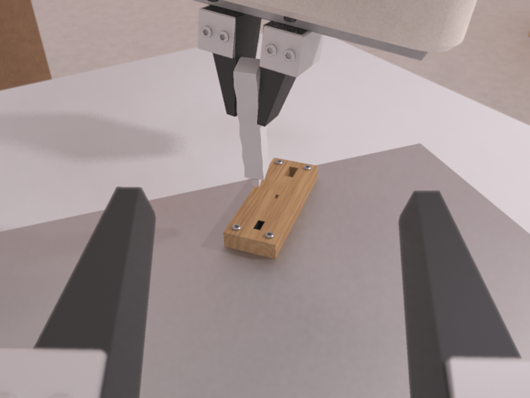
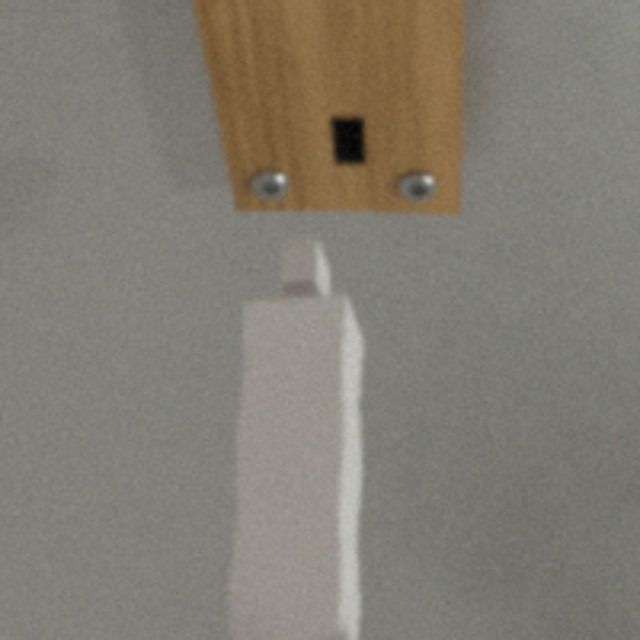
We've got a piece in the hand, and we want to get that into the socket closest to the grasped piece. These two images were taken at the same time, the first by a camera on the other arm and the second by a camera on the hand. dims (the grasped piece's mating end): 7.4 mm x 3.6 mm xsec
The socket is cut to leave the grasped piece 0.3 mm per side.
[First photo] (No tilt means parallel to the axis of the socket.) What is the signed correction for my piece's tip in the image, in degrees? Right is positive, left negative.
-2°
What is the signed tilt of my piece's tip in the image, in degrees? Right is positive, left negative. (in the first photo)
2°
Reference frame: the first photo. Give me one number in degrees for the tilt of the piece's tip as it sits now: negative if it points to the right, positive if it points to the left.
-2°
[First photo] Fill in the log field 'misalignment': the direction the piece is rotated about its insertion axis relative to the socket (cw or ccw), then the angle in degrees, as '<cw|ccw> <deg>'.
ccw 6
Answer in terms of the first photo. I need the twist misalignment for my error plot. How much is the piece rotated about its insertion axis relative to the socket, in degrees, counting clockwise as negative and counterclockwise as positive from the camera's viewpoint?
6°
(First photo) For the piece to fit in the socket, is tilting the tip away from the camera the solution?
No
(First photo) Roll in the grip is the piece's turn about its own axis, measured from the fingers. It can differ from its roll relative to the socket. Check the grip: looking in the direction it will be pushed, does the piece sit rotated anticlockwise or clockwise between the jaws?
It sits rotated anticlockwise between the jaws.
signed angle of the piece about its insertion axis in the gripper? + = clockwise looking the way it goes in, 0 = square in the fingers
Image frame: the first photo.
-13°
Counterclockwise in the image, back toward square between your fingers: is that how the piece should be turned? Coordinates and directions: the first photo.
No
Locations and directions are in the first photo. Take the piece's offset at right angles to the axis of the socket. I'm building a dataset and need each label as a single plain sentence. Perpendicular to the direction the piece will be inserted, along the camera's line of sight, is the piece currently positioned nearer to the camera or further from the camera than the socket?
It is positioned further from the camera.
